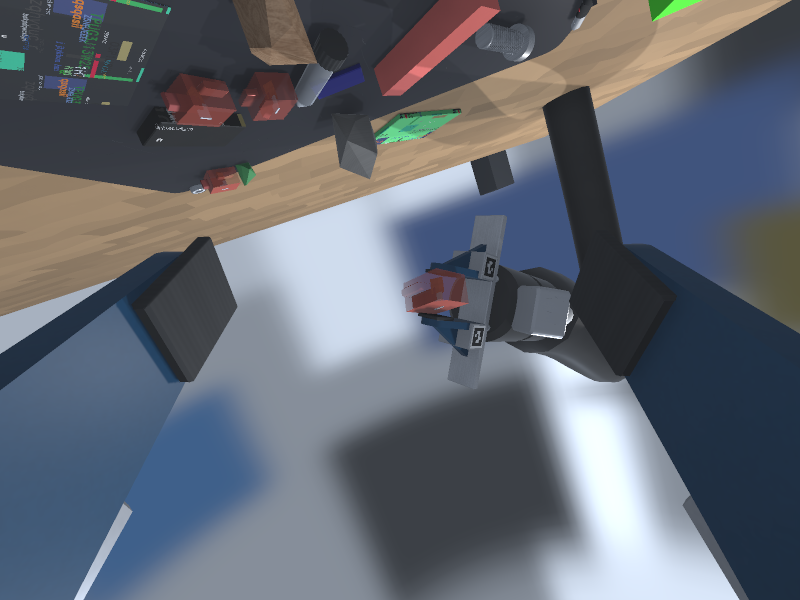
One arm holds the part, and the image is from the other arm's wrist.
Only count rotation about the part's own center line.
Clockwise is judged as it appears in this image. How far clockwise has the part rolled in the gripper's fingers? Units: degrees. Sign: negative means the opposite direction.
-23

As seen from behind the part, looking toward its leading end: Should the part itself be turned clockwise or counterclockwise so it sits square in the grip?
counterclockwise

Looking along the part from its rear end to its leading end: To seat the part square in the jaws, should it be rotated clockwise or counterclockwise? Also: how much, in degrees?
23° counterclockwise

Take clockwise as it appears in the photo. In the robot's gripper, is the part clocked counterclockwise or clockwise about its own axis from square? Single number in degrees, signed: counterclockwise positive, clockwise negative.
23
